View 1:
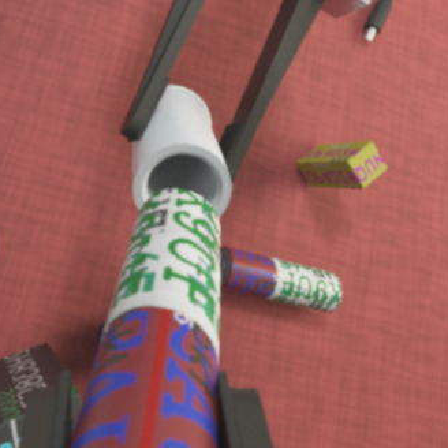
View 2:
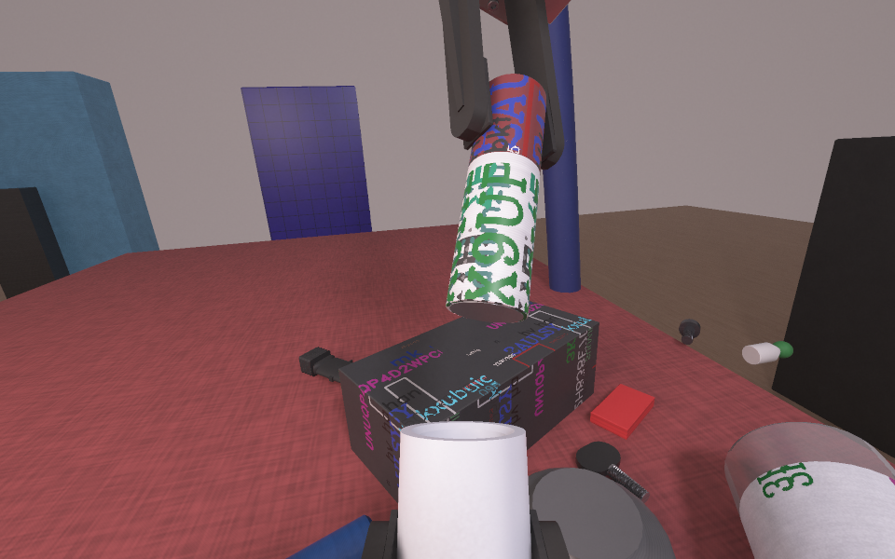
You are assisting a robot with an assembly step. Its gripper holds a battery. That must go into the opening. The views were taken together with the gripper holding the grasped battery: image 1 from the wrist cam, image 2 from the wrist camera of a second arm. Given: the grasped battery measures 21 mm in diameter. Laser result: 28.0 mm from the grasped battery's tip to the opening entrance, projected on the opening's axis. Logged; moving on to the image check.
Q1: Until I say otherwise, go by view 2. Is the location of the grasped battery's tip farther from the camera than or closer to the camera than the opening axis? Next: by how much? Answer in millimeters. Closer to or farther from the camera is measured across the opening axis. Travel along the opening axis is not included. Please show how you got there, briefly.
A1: View 2: tip at (485, 313), opening at (462, 429)
View 1: tip at (178, 226), opening at (182, 189)
Let g be the gap along the axis, d the offset away from view 2's camera, and s the offset to the right in view 2
s ≈ 6.2 mm
In view 2 it looks 27.4 mm out along the axis: 0.99 g + 0.14 d = 27.4
In view 1 it looks -2.9 mm across the axis (right is positive): -0.73 d - 0.68 s = -2.9
Solving: g = 27.9 mm, d = -1.8 mm
Answer: Closer, 1.8 mm

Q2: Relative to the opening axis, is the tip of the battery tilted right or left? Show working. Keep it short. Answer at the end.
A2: Tip at (485, 313)
50 mm back along its center line: (506, 152)
If it were straight, that would be at (481, 141)
The difference has a component of 25.2 px right
At about 3.41 px/mm, that's 25.2 / 3.41 = 7.4 mm
Its back end leans asin(7.4 / 50) = 9° that way, so its tip points left
Answer: Left

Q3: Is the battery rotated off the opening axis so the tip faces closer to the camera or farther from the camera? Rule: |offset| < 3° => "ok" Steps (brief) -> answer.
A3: If it were straight, the battery would be seen about 98° from end-on
It's seen about 104° from end-on
Its back end leans 104 - 98 = 6° farther from the camera, so its tip points closer to the camera
Answer: Closer
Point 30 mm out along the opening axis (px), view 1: (194, 249)
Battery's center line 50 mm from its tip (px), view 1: (152, 396)
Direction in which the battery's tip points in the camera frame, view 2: [-0.15, 0.93, -0.33]
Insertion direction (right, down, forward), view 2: [0.00, 0.97, -0.25]
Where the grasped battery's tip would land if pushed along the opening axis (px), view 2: (488, 431)
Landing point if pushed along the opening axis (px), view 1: (169, 174)
